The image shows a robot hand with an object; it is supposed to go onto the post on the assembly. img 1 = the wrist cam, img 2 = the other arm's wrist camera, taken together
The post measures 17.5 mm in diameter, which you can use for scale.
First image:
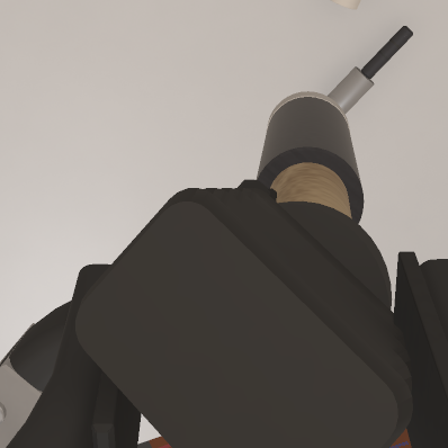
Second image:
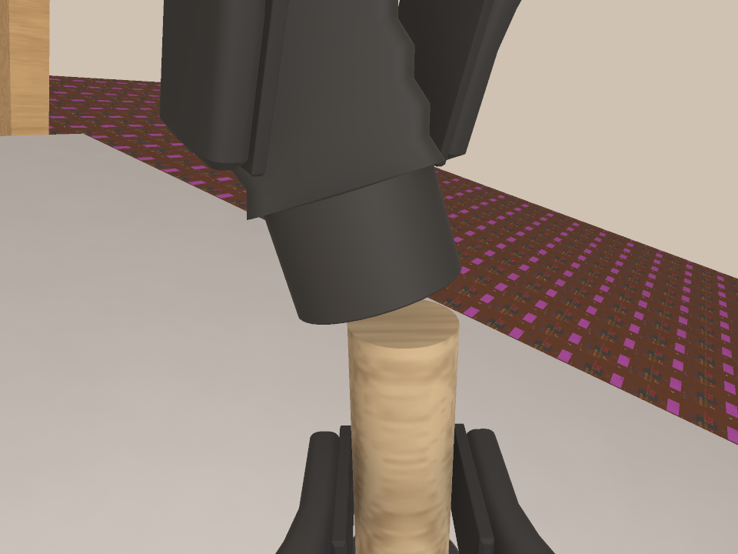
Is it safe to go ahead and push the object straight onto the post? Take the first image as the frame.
Not yet. Tilt the object's rear end 7° right and 17° farther from the camera, pivoting on its leading end. Shift the object 1.2 mm right and 4.2 mm farther from the camera. Then slide it straight on.
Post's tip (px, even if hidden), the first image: (308, 307)
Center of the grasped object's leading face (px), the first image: (300, 292)
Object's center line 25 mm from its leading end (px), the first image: (275, 318)
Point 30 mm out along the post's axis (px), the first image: (308, 420)
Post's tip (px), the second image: (402, 320)
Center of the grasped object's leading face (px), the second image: (379, 290)
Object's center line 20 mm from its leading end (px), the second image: (341, 166)
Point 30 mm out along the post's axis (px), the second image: (403, 123)
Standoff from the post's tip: 4.2 mm
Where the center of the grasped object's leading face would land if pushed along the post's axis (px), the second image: (379, 314)
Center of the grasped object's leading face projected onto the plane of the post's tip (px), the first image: (300, 280)
